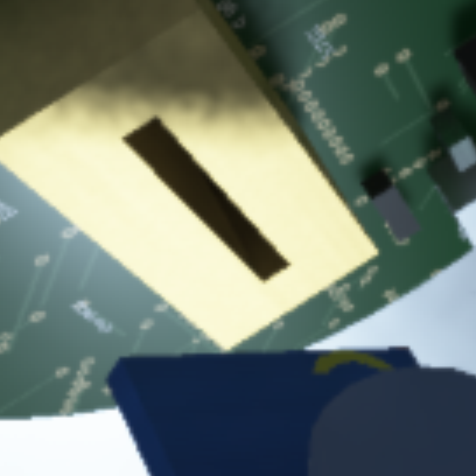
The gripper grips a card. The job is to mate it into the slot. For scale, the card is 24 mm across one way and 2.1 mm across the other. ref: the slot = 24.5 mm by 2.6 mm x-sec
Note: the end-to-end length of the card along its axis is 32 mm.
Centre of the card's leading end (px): (269, 359)
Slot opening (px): (216, 209)
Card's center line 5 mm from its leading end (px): (302, 420)
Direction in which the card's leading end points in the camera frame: [-0.47, -0.70, 0.54]
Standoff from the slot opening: 11.6 mm
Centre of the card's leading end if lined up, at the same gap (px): (287, 340)
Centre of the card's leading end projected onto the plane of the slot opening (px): (199, 228)

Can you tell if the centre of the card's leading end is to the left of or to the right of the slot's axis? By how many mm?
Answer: 1.6 mm left

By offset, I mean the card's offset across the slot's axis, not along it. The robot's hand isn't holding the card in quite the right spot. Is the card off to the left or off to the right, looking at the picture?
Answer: It's off to the left.

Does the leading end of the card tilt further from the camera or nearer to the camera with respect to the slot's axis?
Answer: Further

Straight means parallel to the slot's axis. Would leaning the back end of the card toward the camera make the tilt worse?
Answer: Yes

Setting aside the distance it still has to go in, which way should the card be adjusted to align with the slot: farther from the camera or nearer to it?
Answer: Nearer

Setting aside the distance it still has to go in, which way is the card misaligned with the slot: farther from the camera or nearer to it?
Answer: Farther

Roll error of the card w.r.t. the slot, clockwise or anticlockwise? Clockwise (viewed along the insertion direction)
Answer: Anticlockwise
